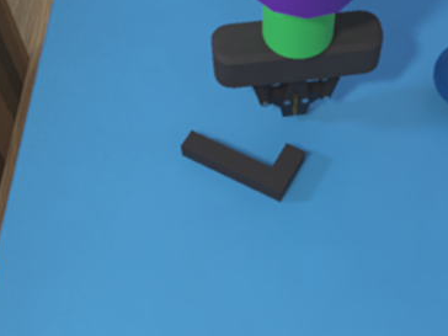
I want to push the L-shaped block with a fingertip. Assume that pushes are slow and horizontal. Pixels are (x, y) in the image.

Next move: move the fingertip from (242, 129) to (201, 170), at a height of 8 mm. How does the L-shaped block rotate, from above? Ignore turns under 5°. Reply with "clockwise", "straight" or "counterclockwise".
counterclockwise
